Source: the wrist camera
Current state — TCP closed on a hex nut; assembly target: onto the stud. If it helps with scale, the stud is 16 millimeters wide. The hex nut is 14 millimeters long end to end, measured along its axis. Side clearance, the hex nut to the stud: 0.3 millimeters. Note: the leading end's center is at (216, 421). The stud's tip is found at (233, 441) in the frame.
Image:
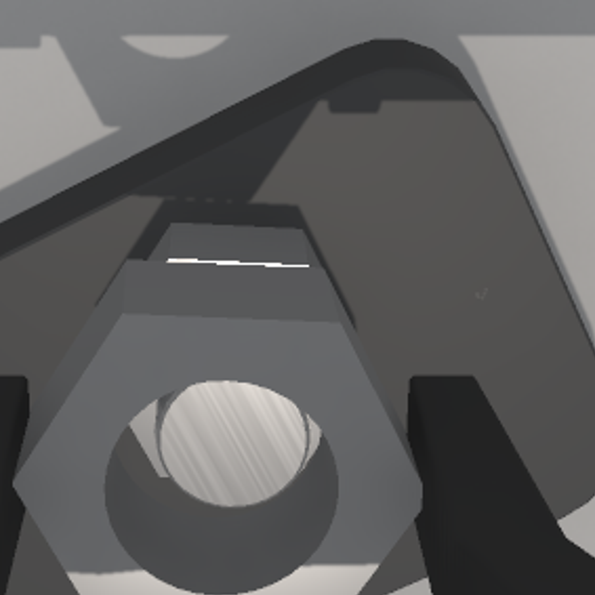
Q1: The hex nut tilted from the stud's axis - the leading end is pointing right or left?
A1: Left

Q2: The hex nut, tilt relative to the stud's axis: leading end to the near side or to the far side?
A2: Far side

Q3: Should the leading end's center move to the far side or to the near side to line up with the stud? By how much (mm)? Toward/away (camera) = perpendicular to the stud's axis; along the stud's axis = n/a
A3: Far side, 15.9 mm

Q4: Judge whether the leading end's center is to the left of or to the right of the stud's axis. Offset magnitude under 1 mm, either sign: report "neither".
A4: Left

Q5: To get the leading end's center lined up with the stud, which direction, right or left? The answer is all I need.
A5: Right
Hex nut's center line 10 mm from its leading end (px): (220, 471)
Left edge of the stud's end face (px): (160, 441)
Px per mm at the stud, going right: 10.1
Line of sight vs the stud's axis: 24°
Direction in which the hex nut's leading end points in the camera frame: [-0.03, -0.38, 0.92]
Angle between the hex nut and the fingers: 3°
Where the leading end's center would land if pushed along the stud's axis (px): (216, 288)
